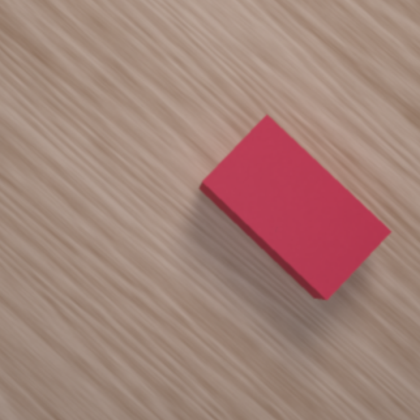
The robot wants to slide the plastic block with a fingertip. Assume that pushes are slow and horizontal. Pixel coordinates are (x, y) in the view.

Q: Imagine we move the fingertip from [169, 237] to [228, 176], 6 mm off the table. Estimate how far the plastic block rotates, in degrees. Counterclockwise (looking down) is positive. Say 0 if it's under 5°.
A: -24
